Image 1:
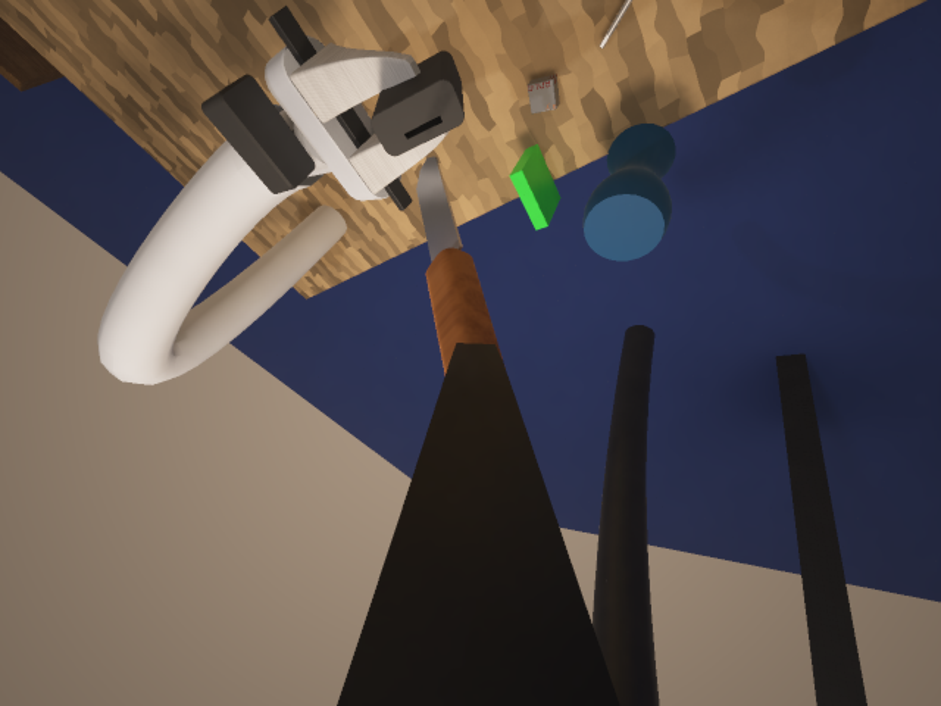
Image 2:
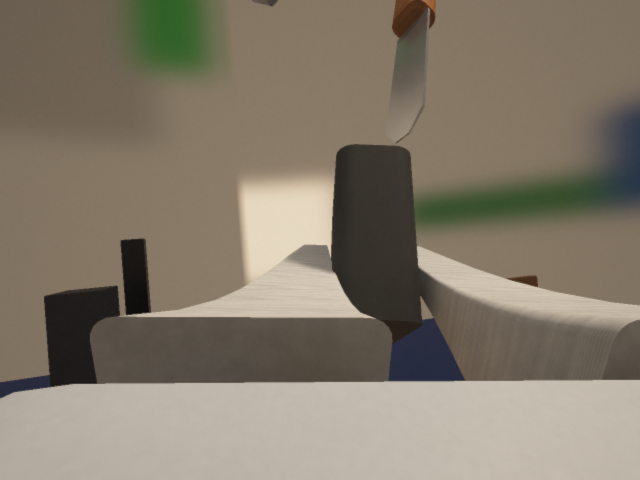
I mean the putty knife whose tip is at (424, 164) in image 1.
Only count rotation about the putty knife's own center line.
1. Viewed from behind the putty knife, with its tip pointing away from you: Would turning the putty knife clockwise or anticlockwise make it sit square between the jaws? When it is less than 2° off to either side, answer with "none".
Anticlockwise
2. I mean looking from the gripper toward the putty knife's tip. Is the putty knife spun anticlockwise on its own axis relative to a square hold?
No
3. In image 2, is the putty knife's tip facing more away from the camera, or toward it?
Toward
